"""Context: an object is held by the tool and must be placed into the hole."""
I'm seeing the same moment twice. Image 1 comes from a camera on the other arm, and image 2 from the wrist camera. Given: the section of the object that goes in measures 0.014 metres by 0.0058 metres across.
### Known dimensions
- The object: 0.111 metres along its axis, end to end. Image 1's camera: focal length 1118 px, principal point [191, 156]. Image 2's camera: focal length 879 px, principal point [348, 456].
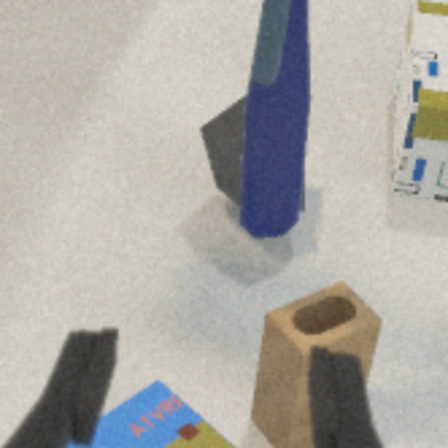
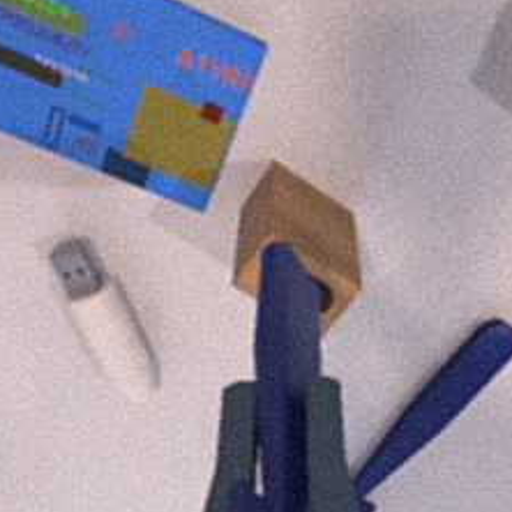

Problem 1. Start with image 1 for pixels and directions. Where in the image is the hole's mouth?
[324, 315]
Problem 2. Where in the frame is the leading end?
[268, 232]
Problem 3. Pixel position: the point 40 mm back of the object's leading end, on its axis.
[279, 86]
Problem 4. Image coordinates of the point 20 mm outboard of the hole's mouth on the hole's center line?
[336, 252]
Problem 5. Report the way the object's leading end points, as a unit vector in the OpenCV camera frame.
[-0.02, 0.80, 0.60]
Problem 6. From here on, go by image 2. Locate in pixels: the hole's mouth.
[297, 288]
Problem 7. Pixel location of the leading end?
[290, 264]
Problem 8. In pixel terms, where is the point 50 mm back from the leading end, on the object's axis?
[286, 419]
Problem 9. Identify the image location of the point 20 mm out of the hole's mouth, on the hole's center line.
[297, 338]
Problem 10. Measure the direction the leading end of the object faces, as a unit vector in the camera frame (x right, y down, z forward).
[-0.04, -0.60, 0.80]
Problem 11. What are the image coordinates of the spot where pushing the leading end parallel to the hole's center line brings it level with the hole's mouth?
[291, 217]
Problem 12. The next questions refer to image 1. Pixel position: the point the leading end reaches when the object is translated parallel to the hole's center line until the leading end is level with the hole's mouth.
[259, 296]
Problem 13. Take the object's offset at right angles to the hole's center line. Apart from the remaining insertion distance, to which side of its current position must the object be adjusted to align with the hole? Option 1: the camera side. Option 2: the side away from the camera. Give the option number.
1
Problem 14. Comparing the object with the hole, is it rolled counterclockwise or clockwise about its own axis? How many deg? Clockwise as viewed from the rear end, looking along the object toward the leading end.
clockwise, 22 deg
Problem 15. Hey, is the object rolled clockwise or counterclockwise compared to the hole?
clockwise
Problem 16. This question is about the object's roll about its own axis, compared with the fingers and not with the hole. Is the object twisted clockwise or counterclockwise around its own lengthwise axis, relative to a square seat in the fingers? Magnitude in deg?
counterclockwise, 29 deg
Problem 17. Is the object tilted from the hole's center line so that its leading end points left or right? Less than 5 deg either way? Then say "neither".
neither
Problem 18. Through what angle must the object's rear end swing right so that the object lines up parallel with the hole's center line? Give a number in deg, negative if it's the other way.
3
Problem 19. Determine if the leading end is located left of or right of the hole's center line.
left
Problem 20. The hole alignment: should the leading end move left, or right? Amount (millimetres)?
right, 15.9 mm
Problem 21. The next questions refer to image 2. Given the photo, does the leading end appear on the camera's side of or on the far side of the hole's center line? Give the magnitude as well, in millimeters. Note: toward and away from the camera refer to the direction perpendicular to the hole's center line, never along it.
camera's side, 16.0 mm
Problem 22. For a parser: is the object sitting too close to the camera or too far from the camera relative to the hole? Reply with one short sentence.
It is too close to the camera.
